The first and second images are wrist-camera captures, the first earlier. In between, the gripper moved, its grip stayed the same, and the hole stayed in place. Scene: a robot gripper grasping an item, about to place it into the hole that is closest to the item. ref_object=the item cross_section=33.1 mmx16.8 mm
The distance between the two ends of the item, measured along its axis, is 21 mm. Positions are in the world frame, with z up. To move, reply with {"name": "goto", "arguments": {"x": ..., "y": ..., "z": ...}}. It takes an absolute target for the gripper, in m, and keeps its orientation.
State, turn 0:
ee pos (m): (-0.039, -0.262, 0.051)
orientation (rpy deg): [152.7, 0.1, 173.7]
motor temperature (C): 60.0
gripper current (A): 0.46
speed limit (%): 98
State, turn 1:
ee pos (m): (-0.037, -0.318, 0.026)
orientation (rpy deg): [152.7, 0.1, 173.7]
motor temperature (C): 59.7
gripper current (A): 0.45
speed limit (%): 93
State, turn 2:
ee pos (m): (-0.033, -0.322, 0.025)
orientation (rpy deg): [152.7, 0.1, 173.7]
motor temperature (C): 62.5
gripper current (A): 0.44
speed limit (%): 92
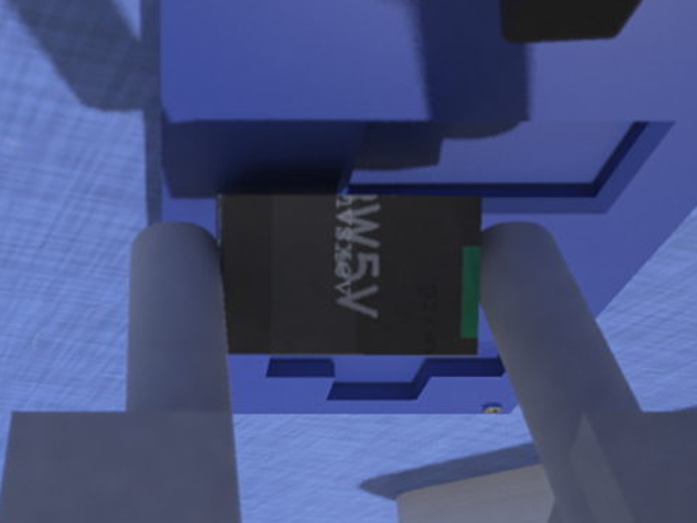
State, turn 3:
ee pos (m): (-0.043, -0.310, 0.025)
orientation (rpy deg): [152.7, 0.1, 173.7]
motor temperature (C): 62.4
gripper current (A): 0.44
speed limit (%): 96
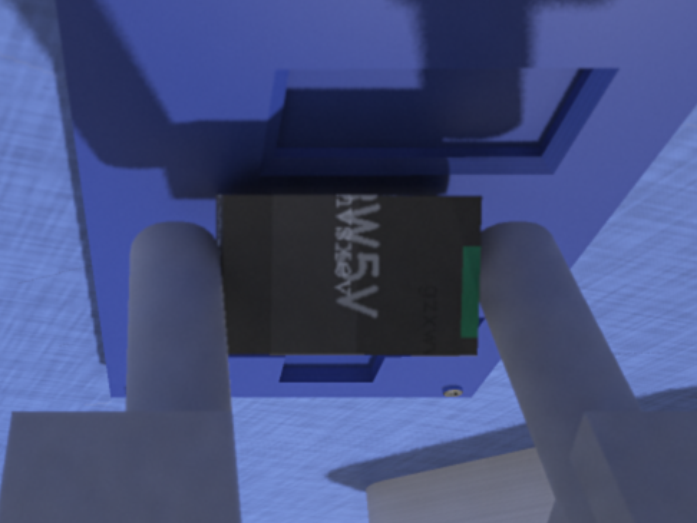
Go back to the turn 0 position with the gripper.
{"name": "goto", "arguments": {"x": -0.039, "y": -0.262, "z": 0.051}}
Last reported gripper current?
0.44 A
